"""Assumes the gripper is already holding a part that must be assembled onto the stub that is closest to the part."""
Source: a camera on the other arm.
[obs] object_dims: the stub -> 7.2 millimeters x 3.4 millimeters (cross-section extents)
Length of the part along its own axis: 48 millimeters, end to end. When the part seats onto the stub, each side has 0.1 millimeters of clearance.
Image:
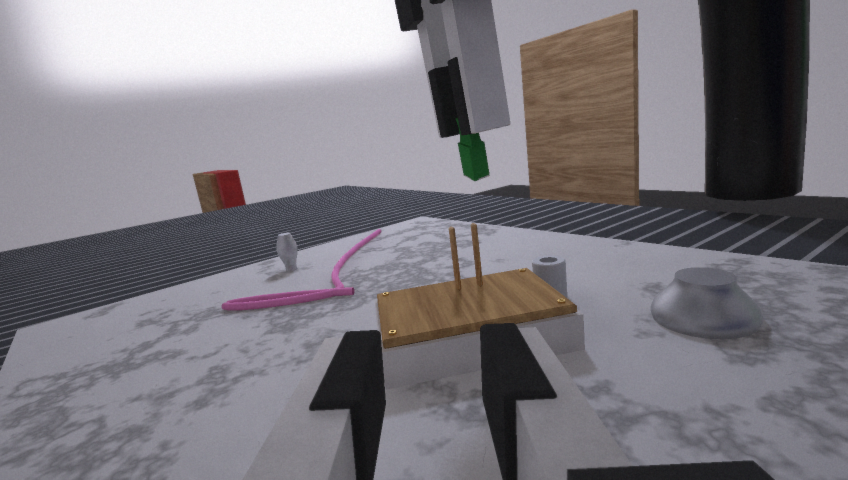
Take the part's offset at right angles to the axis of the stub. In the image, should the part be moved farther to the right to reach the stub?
No
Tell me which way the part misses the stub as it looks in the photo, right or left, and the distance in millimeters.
Right, 4.4 millimeters
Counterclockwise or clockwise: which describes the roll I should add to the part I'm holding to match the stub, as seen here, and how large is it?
Clockwise, 12°.
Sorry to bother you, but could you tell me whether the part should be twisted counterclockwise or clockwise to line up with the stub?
Clockwise
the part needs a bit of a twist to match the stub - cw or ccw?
cw
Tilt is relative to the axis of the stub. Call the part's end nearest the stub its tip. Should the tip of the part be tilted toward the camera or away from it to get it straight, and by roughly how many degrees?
Toward the camera, 15°
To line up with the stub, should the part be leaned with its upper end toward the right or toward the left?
Its upper end should be leaned toward the right.
